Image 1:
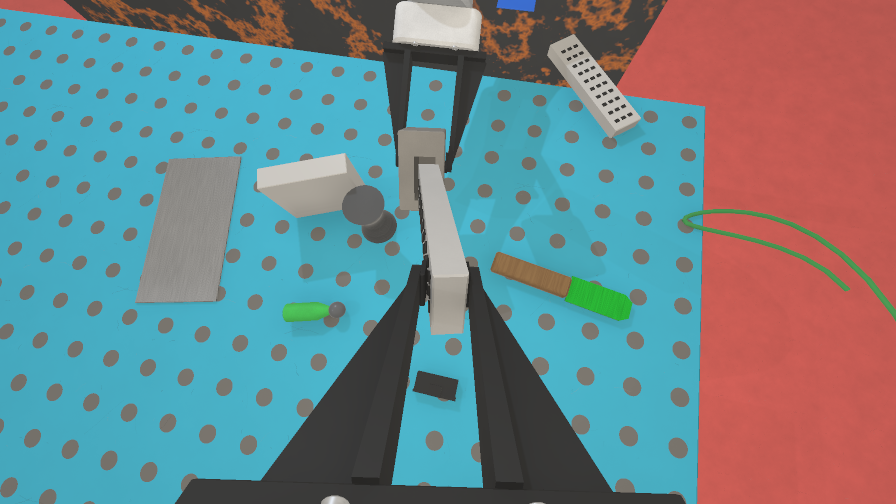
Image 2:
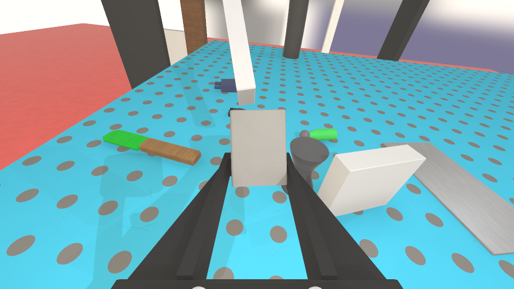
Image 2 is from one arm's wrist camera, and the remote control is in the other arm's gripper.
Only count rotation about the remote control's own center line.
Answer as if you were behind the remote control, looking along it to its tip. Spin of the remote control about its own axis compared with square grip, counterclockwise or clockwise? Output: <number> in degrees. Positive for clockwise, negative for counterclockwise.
+1

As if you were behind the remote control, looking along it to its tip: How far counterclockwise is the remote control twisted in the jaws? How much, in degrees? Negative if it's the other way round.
-1
